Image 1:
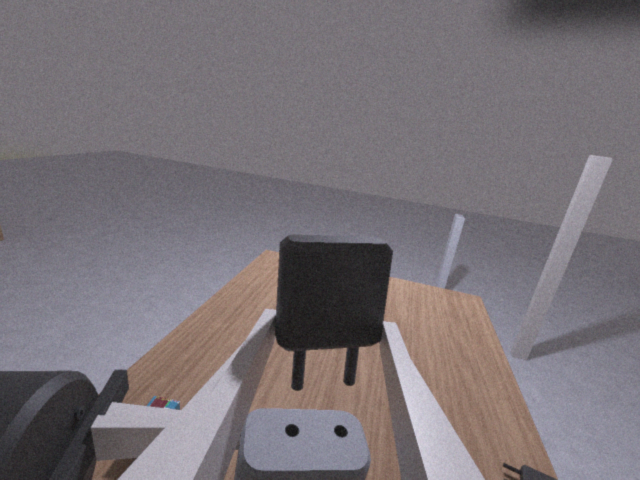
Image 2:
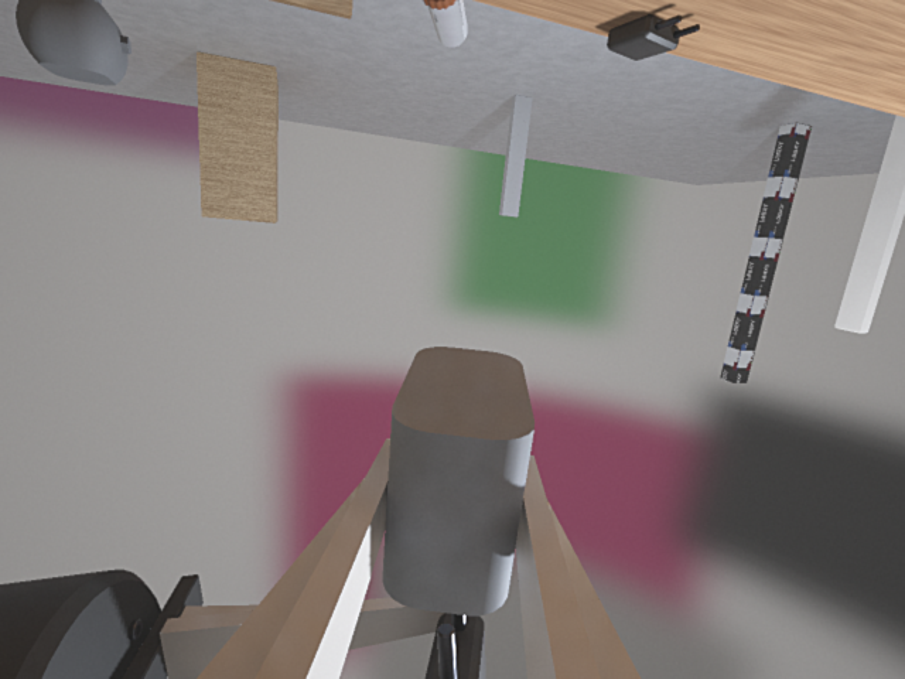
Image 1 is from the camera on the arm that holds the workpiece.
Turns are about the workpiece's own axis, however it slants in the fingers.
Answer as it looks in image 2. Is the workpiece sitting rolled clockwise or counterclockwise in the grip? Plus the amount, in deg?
clockwise, 18°
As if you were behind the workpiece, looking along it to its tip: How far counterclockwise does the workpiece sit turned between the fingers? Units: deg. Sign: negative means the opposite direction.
18
